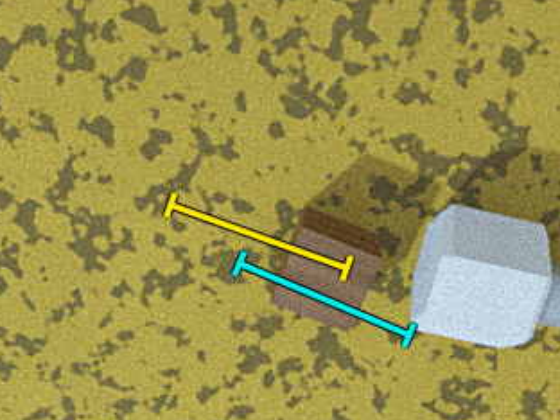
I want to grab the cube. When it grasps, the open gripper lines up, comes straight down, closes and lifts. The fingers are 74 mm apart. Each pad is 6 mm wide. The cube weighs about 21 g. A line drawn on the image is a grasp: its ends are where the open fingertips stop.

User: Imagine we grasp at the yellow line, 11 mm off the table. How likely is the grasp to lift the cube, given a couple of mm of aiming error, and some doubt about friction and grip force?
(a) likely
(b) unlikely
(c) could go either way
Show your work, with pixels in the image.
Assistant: Open fingertips: [170, 205] and [346, 268]
Way in: a finger hits the cube at [351, 280].
Answer: b
